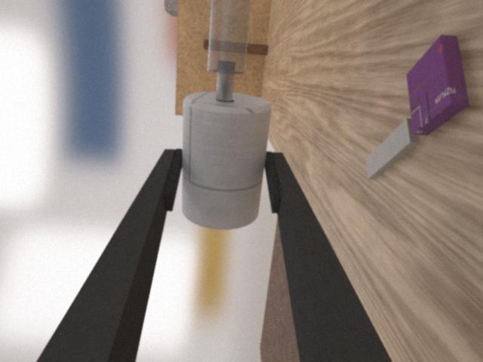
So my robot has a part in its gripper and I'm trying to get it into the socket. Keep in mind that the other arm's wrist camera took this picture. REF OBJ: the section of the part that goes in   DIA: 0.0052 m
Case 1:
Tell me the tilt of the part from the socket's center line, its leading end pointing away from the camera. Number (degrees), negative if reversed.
-2
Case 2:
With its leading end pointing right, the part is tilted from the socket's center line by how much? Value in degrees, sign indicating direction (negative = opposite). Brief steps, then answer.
Leading end at (224, 99)
20 mm back along its center line: (229, 29)
If it were straight, that would be at (228, 29)
The difference has a component of 0.5 px right
At about 3.48 px/mm, that's 0.5 / 3.48 = 0.1 mm
Its rear end leans asin(0.1 / 20) = 0° that way
So: 0
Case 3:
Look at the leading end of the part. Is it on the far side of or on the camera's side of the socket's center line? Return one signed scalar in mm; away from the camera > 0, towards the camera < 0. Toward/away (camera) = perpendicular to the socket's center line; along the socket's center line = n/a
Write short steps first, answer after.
Leading end at (224, 99), socket at (225, 100)
Gap along the axis ≈ 1.3 mm
Pushed straight in, it lands at (223, 103)
Its miss has a component of 3.3 px towards the camera
Scale that way ≈ 0.61 px/mm
Offset = 3.3 / 0.61 = 5.4 mm
So: -5.4
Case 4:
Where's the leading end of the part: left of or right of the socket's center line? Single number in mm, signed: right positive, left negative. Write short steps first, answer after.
Leading end at (224, 99), socket at (225, 100)
Gap along the axis ≈ 1.3 mm
Pushed straight in, it lands at (223, 103)
Its miss has a component of 1.2 px left
Scale that way ≈ 3.12 px/mm
Offset = 1.2 / 3.12 = 0.4 mm
So: -0.4
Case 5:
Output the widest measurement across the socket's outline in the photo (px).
17 px
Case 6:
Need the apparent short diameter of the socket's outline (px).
3 px
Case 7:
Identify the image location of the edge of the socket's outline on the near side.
(225, 102)
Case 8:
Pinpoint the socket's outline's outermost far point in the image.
(225, 98)
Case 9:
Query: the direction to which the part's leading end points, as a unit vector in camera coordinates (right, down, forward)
[-0.09, 0.92, 0.38]
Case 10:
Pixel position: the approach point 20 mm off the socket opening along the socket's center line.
(229, 34)
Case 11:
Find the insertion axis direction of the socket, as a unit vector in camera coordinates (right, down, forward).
[-0.08, 0.91, 0.41]
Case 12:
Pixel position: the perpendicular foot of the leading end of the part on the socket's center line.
(225, 96)
